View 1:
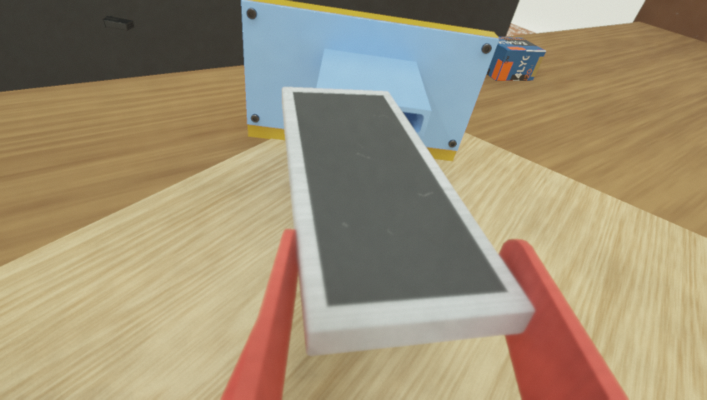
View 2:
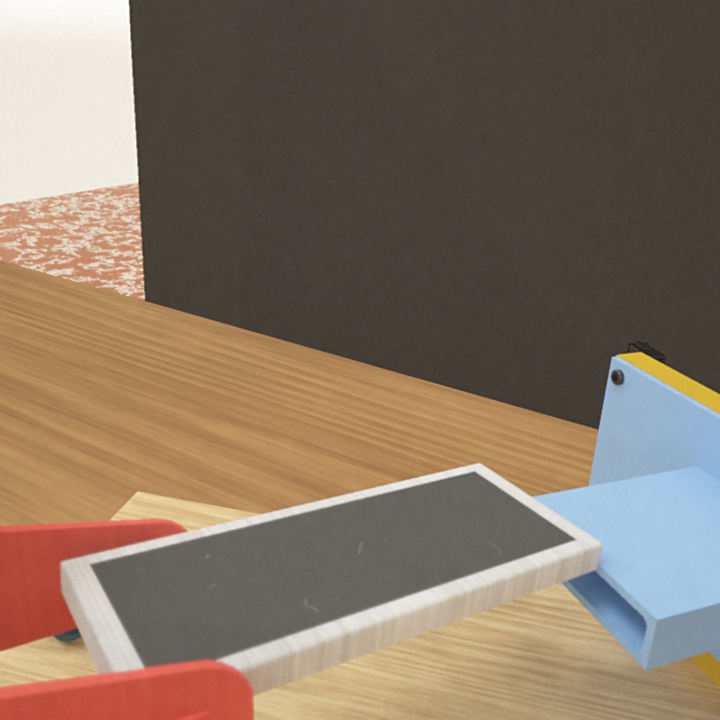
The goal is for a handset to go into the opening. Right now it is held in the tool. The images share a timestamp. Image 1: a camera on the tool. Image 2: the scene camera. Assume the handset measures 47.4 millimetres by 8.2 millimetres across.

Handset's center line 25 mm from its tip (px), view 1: (346, 123)
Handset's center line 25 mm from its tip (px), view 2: (463, 532)
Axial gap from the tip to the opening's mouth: 0.0048 m
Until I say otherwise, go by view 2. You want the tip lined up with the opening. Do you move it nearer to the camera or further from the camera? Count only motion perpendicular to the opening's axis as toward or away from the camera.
Nearer
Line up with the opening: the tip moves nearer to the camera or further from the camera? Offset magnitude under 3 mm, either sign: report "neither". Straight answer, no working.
Nearer
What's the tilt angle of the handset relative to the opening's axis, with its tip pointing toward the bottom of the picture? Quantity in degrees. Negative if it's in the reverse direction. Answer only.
-4
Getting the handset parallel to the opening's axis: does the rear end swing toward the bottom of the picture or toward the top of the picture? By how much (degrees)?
Up, 4°
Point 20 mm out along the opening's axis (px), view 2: (515, 591)
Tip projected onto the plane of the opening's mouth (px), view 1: (336, 93)
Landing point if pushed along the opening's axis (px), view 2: (548, 509)
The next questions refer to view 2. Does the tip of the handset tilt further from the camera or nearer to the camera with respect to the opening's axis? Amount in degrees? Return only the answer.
Further, 11°
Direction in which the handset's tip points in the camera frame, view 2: [0.84, -0.11, 0.54]
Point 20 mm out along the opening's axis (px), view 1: (372, 139)
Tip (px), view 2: (533, 512)
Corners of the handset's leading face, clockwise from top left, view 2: (478, 461), (603, 543), (597, 571), (474, 486)
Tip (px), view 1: (336, 97)
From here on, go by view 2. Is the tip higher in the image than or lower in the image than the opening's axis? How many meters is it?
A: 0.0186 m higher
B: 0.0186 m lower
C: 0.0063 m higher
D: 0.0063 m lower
A
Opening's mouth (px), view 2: (580, 575)
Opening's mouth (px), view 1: (371, 117)
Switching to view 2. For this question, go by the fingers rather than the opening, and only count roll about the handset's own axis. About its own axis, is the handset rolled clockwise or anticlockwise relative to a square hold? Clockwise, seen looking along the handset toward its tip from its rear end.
Clockwise
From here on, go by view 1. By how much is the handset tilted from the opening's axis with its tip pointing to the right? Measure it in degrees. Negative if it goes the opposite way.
-11
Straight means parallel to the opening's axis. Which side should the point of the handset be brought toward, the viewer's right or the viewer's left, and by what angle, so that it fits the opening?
The viewer's right, 11°
